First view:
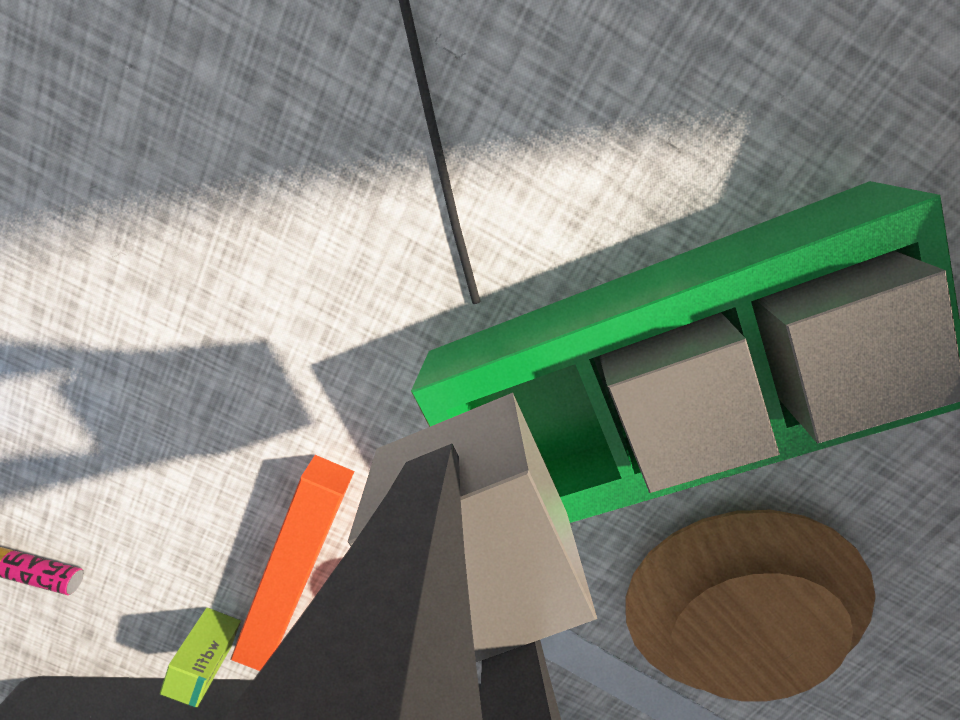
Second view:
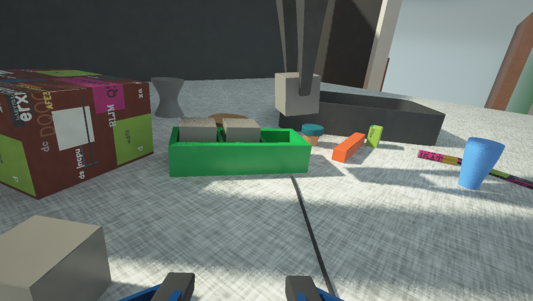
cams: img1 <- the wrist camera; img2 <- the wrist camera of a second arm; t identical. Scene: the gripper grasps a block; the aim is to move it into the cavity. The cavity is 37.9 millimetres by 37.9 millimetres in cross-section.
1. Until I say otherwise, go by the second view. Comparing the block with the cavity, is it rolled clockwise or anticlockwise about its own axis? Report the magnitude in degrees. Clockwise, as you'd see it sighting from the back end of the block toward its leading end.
0°

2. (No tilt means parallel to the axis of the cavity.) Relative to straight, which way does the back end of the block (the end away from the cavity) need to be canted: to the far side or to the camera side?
Far side

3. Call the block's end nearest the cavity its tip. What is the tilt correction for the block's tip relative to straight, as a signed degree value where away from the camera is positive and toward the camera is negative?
-4°

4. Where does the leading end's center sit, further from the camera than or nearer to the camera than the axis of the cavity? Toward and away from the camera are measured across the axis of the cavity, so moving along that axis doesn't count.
nearer

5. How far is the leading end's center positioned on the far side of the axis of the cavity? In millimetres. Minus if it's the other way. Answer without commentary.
-9.2

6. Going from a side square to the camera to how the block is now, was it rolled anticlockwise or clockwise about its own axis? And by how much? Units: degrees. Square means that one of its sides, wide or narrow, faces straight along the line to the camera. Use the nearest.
21° anticlockwise

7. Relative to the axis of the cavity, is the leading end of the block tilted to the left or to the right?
right

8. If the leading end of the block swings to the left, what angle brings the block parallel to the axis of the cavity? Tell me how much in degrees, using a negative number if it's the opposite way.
+6
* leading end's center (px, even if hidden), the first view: x=473, y=480
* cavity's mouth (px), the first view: x=534, y=444
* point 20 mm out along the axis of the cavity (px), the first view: x=534, y=486
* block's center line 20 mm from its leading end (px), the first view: x=475, y=532
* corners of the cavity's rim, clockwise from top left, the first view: x=445, y=410, x=575, y=364, x=621, y=478, x=498, y=515
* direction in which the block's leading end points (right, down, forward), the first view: [-0.02, -0.32, 0.95]
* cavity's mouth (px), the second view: x=279, y=136
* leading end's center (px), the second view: x=295, y=110
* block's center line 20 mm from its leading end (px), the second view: x=296, y=90
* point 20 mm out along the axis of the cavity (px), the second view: x=281, y=117
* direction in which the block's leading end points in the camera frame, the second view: [0.02, 0.91, 0.41]
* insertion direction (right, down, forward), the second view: [-0.09, 0.93, 0.36]
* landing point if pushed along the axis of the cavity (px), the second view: x=291, y=140
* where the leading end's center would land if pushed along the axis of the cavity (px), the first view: x=484, y=415

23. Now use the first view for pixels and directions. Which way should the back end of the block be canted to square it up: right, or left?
It should be canted left.

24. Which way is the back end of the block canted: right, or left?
It's canted right.
